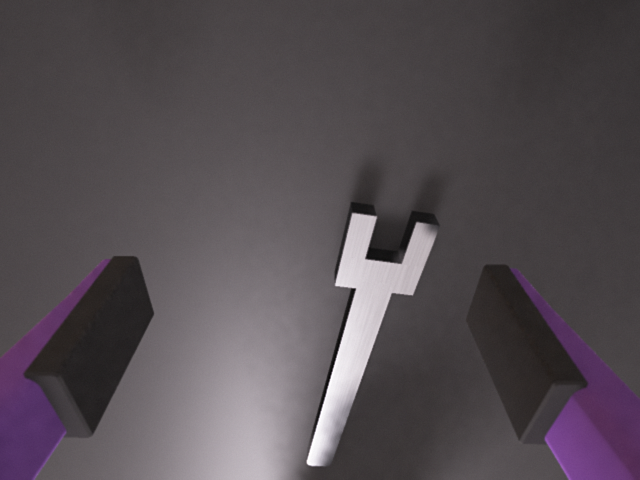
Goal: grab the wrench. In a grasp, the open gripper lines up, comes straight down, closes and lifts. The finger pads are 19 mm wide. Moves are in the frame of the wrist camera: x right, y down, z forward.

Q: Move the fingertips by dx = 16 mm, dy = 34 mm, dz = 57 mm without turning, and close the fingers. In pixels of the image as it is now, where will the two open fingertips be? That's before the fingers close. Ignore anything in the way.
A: (242, 349) and (457, 353)

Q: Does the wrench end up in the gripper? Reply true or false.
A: true

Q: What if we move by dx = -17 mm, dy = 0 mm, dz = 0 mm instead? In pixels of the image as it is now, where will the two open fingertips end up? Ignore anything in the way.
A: (87, 286) and (414, 293)

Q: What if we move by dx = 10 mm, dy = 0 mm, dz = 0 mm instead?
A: (181, 286) and (507, 293)

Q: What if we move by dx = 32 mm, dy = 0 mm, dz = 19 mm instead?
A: (266, 279) and (543, 285)

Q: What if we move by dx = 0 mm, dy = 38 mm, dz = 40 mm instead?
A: (194, 370) and (432, 374)

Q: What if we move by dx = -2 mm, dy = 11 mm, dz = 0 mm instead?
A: (139, 325) and (465, 331)

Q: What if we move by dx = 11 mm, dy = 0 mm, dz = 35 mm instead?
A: (219, 275) and (467, 280)
